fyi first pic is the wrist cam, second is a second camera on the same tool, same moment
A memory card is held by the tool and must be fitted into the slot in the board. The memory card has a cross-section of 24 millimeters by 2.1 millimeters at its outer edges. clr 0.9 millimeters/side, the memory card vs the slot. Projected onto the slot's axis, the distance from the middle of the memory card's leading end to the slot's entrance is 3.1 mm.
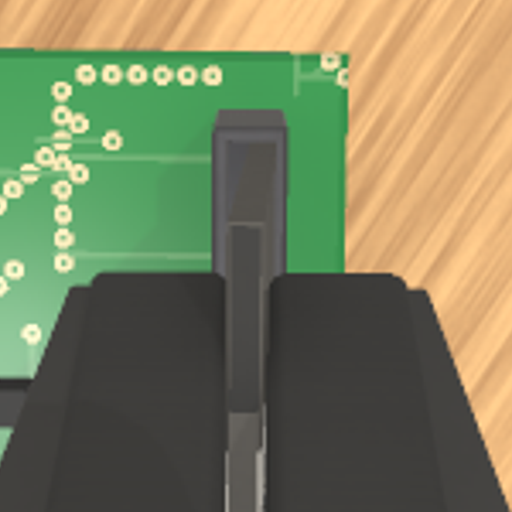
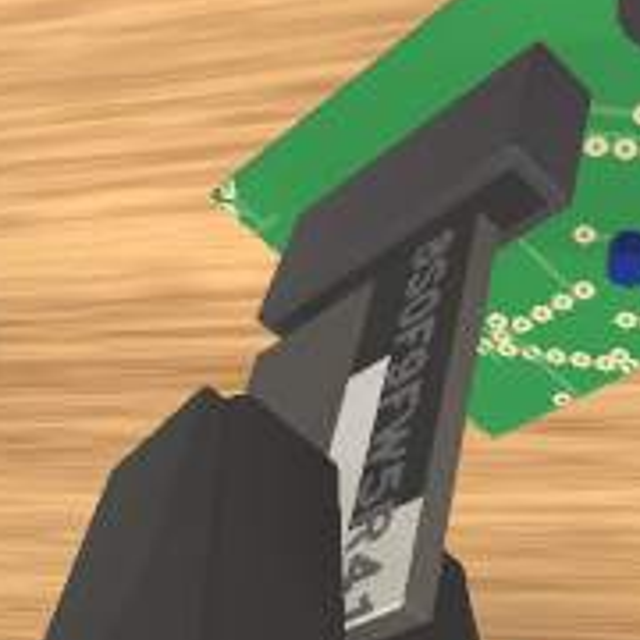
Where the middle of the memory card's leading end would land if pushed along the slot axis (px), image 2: [378, 267]
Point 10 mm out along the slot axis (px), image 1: [248, 321]
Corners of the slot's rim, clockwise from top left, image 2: [273, 324], [511, 166], [549, 204], [308, 353]
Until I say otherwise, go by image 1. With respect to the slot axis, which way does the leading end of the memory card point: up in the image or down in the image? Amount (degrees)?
Up, 1°
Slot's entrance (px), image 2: [400, 268]
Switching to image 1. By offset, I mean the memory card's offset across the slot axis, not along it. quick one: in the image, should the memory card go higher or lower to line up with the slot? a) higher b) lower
b
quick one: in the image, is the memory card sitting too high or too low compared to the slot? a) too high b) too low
a
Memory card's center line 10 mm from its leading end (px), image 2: [343, 393]
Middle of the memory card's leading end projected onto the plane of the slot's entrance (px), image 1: [261, 274]
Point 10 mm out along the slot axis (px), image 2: [372, 360]
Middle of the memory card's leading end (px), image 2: [369, 294]
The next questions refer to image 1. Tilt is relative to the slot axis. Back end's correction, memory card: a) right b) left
a
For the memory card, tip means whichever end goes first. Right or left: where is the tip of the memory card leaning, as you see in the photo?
right
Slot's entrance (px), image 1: [248, 289]
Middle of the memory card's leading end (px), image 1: [261, 283]
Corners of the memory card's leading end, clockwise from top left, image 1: [250, 141], [276, 141], [272, 420], [247, 419]
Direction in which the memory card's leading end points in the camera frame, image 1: [0.02, -0.17, 0.99]
